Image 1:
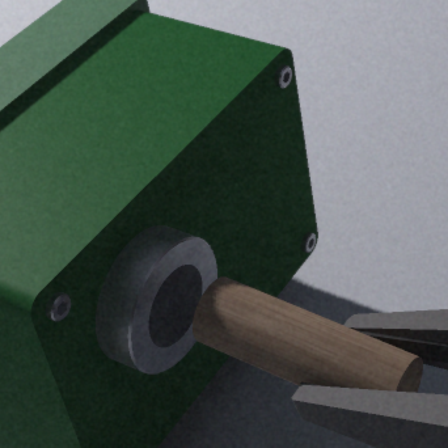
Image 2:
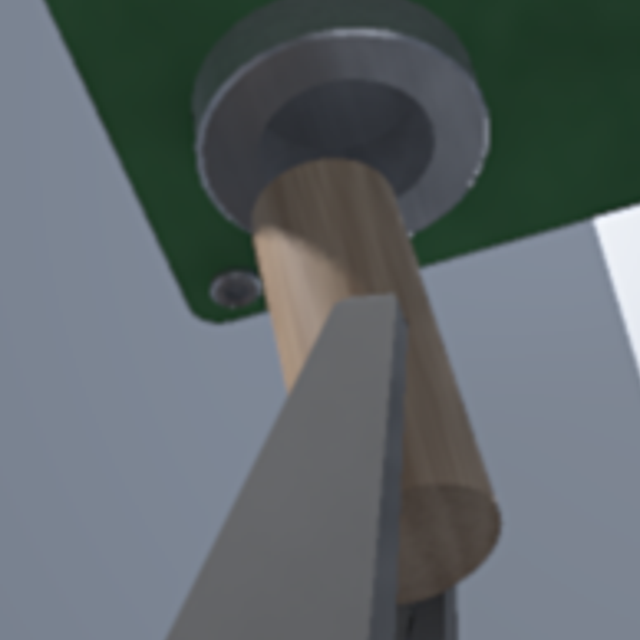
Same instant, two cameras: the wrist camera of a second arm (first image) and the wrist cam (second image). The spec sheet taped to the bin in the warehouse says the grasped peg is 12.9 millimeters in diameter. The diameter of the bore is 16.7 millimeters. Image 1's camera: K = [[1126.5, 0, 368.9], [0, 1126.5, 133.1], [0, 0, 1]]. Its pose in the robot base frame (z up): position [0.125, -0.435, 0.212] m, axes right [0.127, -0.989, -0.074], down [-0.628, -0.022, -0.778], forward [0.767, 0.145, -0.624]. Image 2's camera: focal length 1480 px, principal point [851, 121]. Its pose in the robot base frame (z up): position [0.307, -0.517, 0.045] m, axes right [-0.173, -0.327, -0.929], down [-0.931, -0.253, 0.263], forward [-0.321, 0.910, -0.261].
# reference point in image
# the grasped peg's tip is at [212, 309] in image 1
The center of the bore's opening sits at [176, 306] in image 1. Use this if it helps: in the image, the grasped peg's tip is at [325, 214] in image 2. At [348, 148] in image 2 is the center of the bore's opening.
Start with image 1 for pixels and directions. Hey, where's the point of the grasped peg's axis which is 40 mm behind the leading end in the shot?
[402, 390]

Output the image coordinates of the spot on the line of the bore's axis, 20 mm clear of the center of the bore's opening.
[263, 339]

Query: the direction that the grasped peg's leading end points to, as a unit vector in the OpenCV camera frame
[-0.88, -0.29, 0.38]

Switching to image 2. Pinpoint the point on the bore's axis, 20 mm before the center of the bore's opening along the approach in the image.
[375, 280]

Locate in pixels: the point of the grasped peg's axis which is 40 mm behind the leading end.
[413, 537]

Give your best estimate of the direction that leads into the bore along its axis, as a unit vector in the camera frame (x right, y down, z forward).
[-0.37, -0.58, 0.73]

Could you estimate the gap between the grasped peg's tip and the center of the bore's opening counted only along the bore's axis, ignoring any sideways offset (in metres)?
0.0092 m

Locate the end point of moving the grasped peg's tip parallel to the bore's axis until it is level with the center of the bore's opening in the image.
[314, 156]

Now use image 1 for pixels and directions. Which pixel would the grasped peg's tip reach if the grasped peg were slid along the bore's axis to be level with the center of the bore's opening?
[173, 294]

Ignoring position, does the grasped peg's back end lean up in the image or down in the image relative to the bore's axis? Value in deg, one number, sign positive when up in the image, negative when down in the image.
-1.7

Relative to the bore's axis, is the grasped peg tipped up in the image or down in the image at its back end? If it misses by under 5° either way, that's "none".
none

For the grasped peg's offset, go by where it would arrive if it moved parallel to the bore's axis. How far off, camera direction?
2.7 mm too close to the camera.

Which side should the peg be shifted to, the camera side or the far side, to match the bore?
The far side, 2.7 mm.

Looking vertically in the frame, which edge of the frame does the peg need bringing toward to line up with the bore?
The bottom edge

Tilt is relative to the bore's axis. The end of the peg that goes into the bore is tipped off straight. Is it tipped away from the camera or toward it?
toward
